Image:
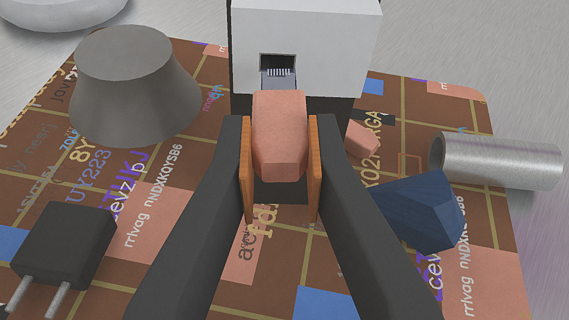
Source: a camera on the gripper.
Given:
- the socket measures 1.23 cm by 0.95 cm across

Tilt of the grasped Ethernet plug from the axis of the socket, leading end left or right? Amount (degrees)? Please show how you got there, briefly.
Leading end at [278, 75]
30 mm back along its center line: [279, 138]
If it were straight, that would be at [279, 138]
The difference has a component of 0.0 px right
At about 3.31 px/mm, that's 0.0 / 3.31 = 0.0 mm
Its tail end leans asin(0.0 / 30) = 0° that way
Final answer: 0°
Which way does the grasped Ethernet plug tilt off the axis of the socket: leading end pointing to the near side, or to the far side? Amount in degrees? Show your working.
Leading end at [278, 75]
30 mm back along its center line: [279, 138]
If it were straight, that would be at [279, 138]
The difference has a component of 0.0 px to the near side
At about 2.25 px/mm, that's 0.0 / 2.25 = 0.0 mm
Its tail end leans asin(0.0 / 30) = 0° that way
Final answer: 0°
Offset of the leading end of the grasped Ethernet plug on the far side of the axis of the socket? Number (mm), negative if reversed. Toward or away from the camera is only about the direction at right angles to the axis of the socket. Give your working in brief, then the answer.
Leading end at [278, 75], socket at [277, 63]
Gap along the axis ≈ 10.7 mm
Pushed straight in, it lands at [278, 57]
Its miss has a component of 5.9 px to the near side
Scale that way ≈ 2.24 px/mm
Offset = 5.9 / 2.24 = 2.6 mm
Final answer: -2.6
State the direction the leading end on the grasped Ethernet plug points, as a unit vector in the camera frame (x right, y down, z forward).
[-0.02, -0.76, 0.65]
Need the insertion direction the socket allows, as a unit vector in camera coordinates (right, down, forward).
[-0.02, -0.76, 0.65]
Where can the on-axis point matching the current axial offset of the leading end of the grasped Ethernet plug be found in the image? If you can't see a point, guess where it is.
[277, 81]
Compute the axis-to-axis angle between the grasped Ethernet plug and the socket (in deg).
0
